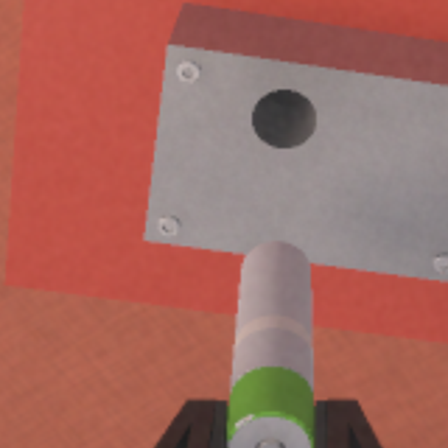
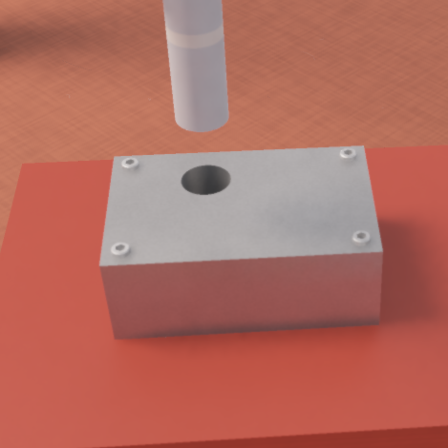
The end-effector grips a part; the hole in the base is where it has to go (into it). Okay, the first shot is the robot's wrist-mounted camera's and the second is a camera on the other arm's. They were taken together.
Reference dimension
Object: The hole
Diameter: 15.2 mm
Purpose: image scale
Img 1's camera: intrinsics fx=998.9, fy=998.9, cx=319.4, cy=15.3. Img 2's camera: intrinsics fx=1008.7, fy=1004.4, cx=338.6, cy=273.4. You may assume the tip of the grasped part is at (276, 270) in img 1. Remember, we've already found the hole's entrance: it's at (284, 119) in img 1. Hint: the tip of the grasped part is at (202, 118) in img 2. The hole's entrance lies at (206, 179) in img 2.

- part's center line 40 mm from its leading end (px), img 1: (271, 405)
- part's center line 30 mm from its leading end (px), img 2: (193, 16)
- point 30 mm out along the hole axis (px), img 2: (197, 95)
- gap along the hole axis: 33.9 mm
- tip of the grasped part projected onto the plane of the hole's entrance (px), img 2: (211, 216)
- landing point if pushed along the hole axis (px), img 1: (281, 188)

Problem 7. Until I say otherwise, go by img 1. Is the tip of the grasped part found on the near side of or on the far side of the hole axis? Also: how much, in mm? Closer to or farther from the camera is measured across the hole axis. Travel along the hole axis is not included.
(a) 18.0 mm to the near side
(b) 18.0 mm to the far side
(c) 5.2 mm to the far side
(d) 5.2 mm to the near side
b

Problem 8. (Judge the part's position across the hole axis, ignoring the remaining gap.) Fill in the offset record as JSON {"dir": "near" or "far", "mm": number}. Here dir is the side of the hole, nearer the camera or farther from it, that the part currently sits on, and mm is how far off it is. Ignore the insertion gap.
{"dir": "far", "mm": 18.0}

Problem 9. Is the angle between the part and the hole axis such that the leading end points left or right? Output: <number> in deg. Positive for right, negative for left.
-1

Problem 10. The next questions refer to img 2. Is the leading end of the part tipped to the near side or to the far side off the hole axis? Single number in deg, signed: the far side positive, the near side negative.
-1
